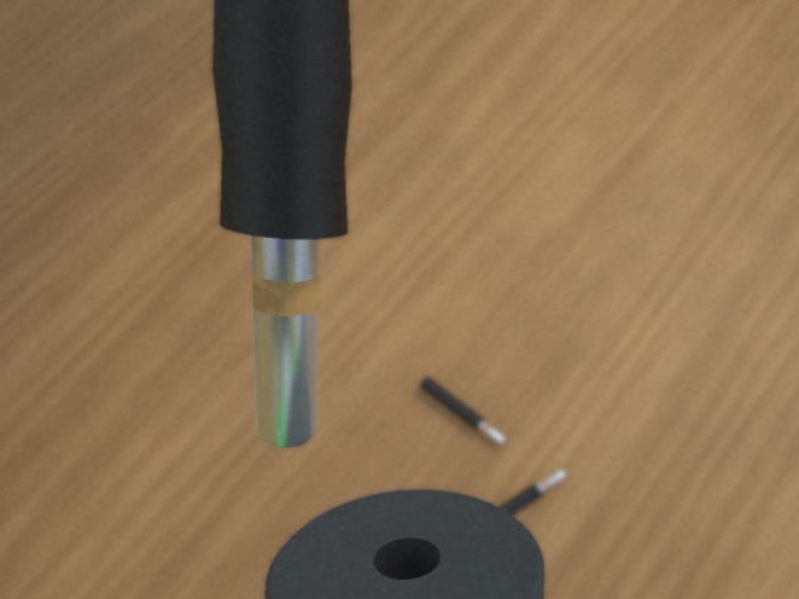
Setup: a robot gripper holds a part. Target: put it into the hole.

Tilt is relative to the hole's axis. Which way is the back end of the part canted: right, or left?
It's canted right.

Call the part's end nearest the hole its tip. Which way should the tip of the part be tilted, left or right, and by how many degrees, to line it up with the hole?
Right, 6 degrees

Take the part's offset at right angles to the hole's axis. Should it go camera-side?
Yes.

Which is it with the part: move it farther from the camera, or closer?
Move it closer to the camera, 4.9 mm.

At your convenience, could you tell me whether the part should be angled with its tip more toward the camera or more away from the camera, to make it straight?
Toward

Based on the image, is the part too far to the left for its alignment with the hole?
Yes
